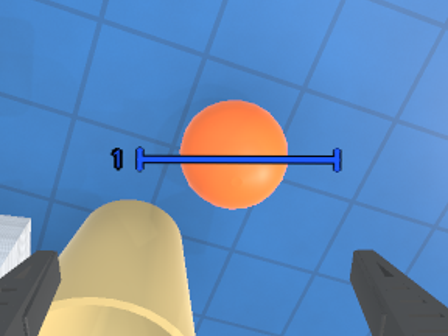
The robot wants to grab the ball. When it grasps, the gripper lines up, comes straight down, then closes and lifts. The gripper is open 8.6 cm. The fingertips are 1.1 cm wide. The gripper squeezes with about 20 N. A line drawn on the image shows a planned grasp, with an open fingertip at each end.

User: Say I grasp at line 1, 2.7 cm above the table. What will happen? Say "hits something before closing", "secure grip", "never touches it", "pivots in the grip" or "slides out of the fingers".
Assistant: secure grip
